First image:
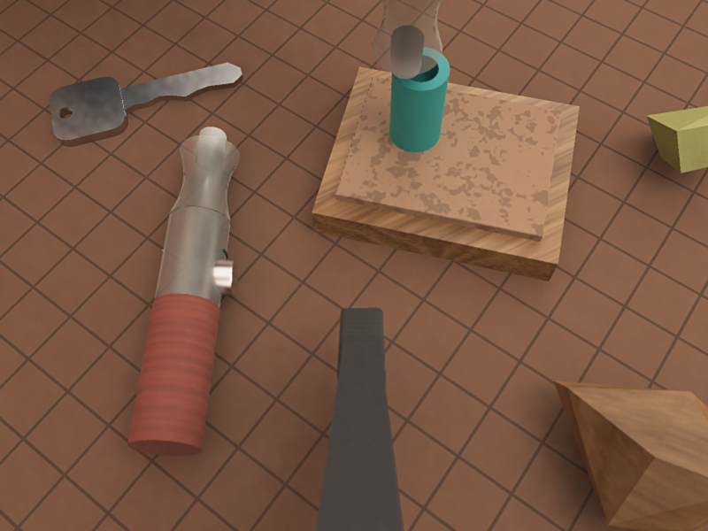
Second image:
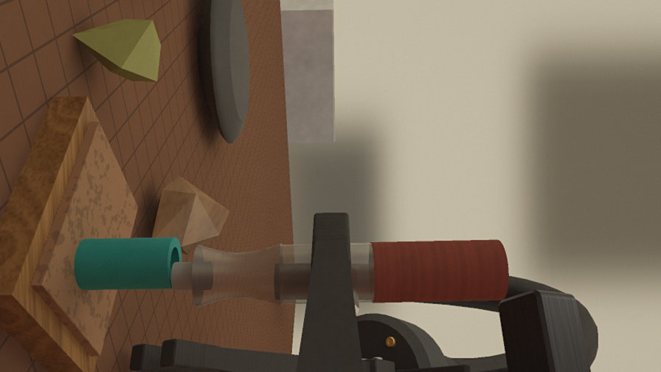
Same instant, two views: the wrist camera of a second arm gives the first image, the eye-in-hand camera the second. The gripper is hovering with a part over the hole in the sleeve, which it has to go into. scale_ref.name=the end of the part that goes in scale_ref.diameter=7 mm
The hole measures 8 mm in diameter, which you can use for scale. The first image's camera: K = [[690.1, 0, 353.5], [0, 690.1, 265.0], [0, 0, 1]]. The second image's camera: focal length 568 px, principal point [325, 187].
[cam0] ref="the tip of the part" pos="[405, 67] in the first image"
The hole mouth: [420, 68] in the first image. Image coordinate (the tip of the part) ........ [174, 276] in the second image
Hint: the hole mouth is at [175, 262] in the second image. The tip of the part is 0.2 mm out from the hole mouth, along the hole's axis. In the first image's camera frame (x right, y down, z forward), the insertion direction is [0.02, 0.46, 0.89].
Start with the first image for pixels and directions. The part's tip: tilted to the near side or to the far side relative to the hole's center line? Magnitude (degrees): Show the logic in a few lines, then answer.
If it were straight, the part would be seen about 43° from end-on
It's seen about 42° from end-on
Its back end leans 43 - 42 = 1° to the near side, so its tip points to the far side
Final answer: 1° to the far side

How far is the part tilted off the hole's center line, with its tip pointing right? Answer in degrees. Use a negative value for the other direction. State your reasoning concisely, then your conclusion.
Tip at [405, 67]
10 mm back along its center line: [408, 33]
If it were straight, that would be at [407, 33]
The difference has a component of 0.8 px right
At about 4.8 px/mm, that's 0.8 / 4.8 = 0.2 mm
Its back end leans asin(0.2 / 10) = 1° that way, so its tip points left
Final answer: -1
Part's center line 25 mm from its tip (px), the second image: [275, 274]
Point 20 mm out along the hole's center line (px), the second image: [255, 261]
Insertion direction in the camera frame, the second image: [-1.00, 0.01, 0.01]
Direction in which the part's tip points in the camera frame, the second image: [-1.00, 0.02, -0.01]
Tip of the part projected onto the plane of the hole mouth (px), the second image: [173, 276]
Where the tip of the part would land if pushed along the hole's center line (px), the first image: [405, 68]
